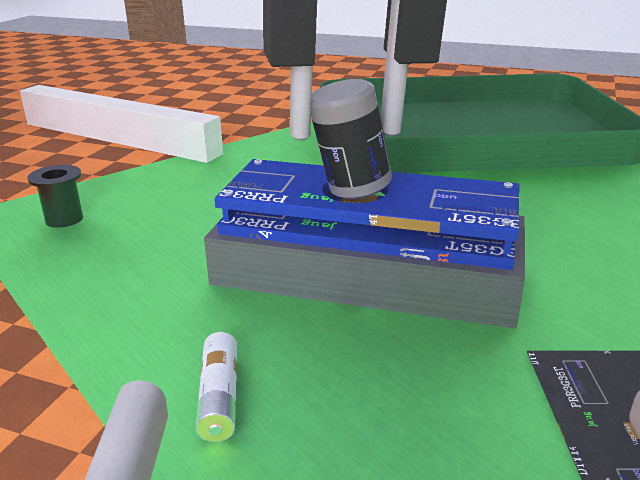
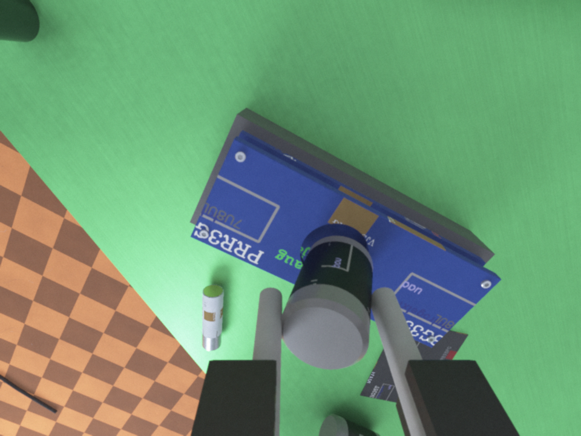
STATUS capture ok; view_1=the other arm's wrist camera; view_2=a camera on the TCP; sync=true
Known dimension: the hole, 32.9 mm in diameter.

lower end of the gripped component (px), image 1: (361, 185)
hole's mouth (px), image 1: (355, 189)
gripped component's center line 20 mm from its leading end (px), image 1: (353, 148)
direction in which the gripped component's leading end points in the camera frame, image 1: [0.23, 0.84, 0.50]
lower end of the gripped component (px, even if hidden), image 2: (339, 263)
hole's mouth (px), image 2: (334, 254)
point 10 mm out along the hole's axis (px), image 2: (336, 265)
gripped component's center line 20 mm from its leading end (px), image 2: (333, 288)
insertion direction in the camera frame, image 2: [0.04, -0.43, 0.90]
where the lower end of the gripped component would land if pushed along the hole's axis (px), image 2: (338, 259)
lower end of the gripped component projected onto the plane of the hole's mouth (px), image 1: (361, 191)
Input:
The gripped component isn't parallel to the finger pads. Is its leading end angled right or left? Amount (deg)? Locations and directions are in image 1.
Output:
15° right
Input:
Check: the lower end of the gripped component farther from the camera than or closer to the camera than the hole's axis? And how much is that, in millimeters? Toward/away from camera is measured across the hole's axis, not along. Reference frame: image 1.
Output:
2 mm closer
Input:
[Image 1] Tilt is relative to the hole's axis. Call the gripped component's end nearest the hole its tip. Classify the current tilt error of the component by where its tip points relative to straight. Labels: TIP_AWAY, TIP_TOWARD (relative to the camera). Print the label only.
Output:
TIP_AWAY
